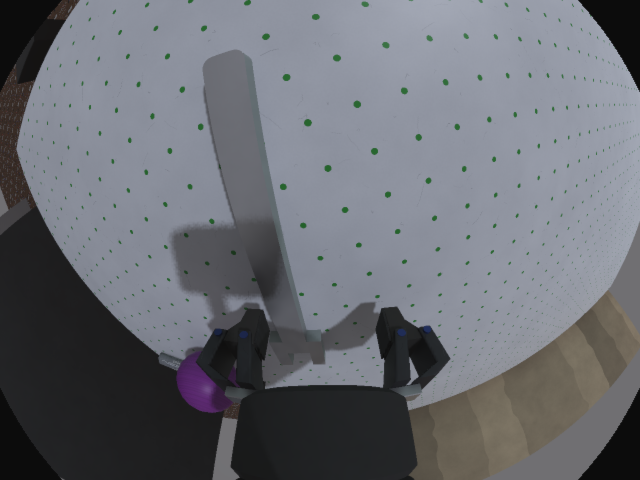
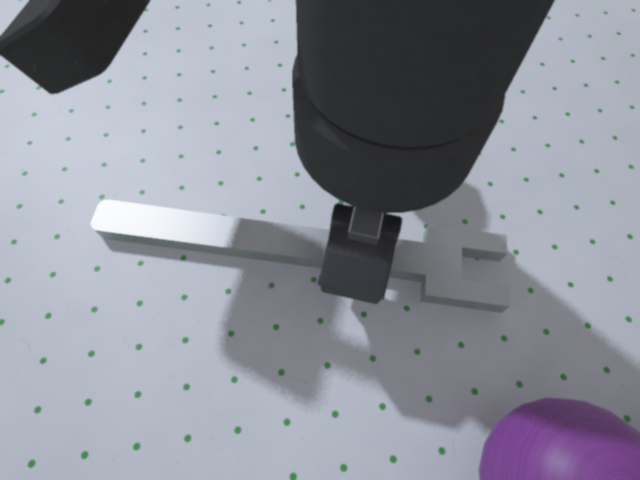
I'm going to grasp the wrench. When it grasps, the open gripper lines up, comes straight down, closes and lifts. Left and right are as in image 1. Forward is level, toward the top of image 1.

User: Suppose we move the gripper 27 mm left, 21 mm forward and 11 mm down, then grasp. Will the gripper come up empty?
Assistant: No.

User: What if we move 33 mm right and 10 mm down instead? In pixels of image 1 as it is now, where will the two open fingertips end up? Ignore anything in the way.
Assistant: [320, 308] and [420, 302]

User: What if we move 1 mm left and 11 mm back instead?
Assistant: [268, 330] and [373, 329]
